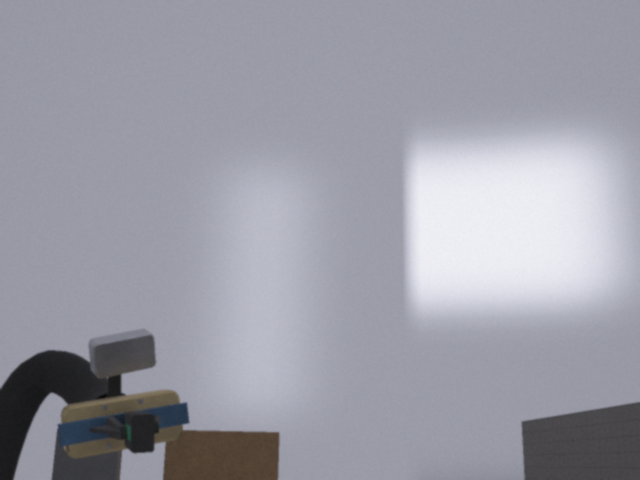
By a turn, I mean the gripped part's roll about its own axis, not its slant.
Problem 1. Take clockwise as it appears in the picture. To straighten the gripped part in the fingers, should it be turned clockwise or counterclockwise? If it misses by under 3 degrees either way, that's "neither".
counterclockwise
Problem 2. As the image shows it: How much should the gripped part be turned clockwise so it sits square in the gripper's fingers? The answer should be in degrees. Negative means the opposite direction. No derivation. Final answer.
-7
